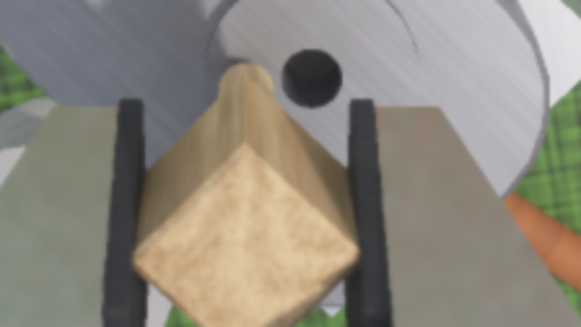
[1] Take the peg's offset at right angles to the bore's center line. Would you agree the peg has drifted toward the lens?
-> No
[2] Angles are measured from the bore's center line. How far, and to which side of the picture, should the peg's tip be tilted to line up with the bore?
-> 2° to the right
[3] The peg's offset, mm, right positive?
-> -5.1 mm
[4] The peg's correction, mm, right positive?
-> 5.1 mm
